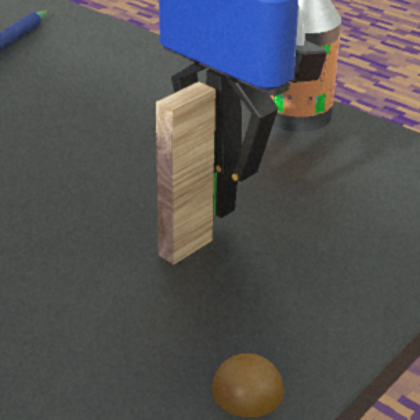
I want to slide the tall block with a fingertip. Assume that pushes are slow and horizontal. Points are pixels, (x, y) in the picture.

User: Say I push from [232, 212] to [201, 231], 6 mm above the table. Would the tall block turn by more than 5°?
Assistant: No
